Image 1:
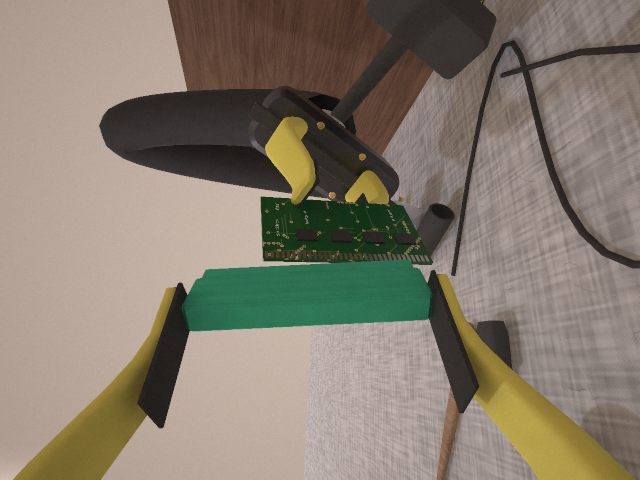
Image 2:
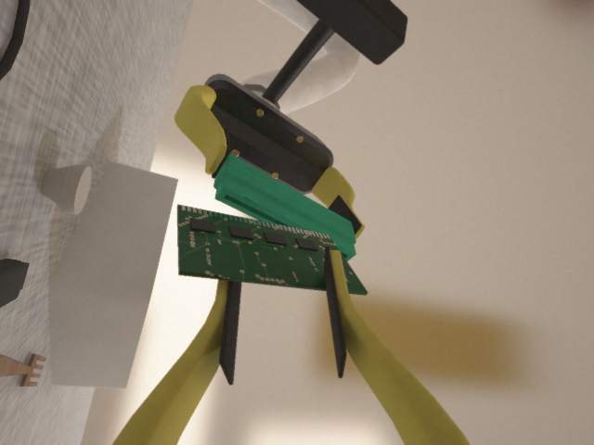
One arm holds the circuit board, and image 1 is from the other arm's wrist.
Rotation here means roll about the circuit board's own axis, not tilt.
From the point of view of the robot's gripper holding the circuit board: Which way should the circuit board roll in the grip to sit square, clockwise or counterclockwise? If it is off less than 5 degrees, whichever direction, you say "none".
counterclockwise
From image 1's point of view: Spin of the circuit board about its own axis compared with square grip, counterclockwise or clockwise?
counterclockwise
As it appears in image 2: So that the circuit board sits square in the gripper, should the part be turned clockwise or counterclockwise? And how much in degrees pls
counterclockwise, 26 degrees
